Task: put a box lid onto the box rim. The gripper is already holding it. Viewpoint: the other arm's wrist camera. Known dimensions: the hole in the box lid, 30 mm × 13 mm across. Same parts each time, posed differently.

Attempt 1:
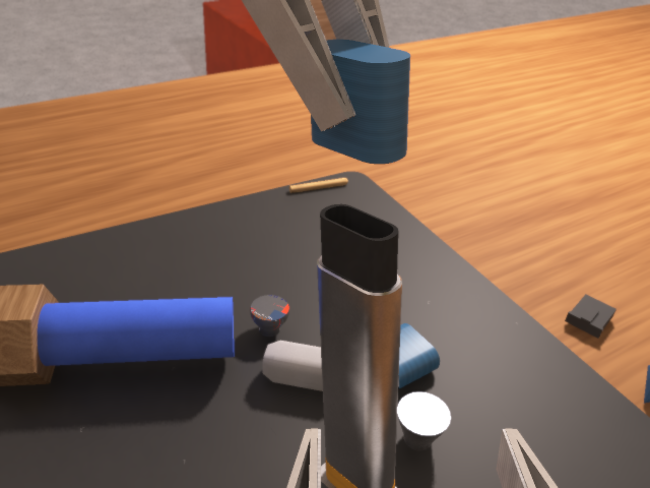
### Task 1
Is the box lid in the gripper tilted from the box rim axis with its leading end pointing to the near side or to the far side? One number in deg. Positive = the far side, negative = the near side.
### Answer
0.0

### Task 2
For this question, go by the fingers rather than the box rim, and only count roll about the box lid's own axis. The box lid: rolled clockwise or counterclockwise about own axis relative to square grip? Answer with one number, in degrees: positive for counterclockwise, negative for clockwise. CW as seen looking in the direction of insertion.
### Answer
0.0

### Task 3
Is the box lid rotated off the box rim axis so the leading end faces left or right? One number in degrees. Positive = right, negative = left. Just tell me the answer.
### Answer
0.0

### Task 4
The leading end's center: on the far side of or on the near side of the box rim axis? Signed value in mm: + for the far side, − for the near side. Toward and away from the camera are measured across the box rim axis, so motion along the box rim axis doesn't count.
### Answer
0

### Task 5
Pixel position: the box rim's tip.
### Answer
(358,221)

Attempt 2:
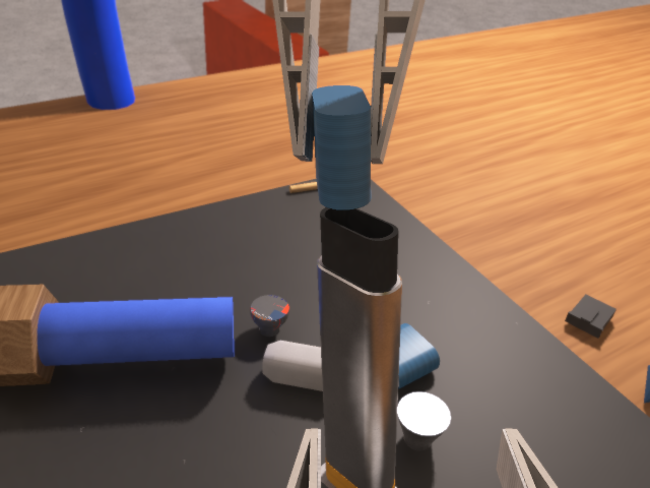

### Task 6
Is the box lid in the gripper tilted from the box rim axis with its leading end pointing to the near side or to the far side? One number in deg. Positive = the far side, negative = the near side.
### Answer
-2.6

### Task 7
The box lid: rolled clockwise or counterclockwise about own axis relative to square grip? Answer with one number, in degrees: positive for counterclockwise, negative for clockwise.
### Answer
13.7

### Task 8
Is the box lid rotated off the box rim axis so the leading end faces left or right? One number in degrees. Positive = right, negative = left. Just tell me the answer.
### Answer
0.5

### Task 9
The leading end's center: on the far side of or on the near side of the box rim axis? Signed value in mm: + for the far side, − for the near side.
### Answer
1

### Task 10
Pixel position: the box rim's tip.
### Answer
(358,221)

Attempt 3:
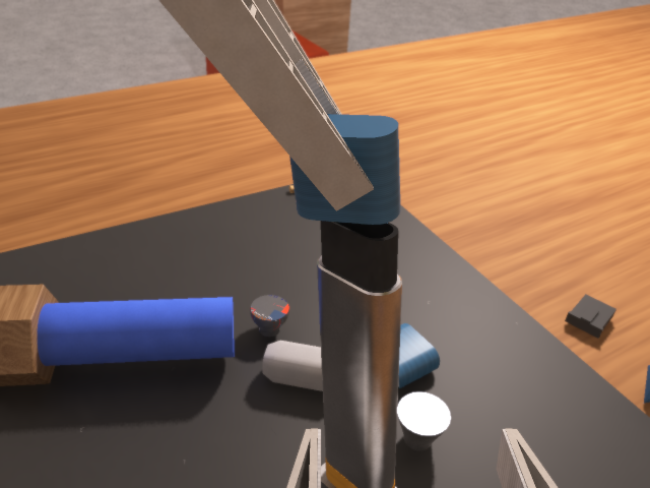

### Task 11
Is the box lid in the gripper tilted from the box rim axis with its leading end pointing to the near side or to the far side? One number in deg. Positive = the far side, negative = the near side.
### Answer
3.2

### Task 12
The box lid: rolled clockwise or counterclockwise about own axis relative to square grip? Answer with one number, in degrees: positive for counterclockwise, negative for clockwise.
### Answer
-18.9

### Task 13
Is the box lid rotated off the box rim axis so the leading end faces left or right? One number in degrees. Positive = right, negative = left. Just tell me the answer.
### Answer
3.3

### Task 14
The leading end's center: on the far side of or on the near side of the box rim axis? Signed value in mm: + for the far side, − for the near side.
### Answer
-3

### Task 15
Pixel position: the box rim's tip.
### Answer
(358,221)

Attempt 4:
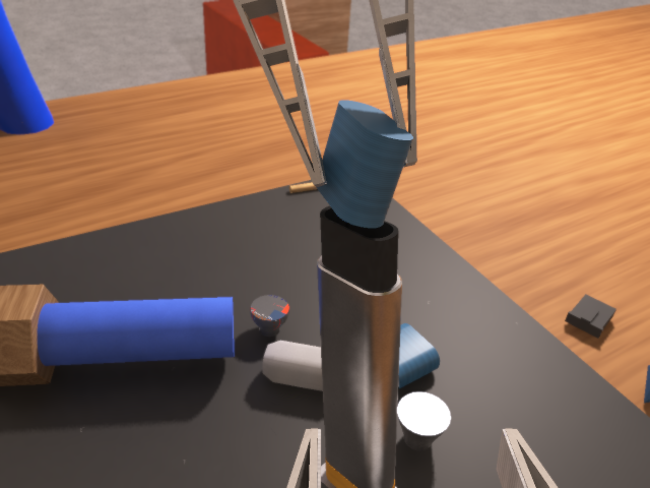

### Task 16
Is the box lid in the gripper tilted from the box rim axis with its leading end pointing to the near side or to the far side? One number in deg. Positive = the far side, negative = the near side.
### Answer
-4.5

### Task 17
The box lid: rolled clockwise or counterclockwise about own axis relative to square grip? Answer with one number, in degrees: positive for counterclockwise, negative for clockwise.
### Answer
19.1

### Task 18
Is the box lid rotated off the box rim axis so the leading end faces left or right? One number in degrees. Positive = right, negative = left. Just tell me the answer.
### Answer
-17.1

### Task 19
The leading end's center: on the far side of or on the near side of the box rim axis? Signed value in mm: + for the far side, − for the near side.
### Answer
1

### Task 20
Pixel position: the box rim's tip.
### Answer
(358,221)
